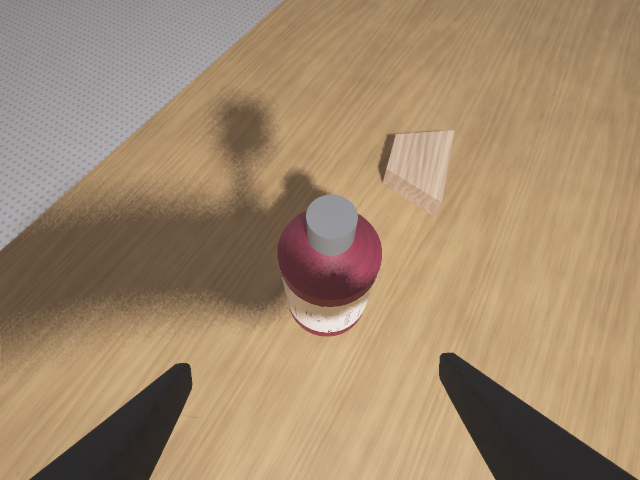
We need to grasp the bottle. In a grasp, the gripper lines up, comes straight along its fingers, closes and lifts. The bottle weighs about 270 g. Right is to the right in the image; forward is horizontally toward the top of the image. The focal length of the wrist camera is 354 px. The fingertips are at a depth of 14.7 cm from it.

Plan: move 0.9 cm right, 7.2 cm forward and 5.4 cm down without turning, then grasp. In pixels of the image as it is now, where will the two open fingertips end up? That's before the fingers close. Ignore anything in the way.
[251, 268] and [410, 262]

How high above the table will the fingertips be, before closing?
8.8 cm

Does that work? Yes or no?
Yes
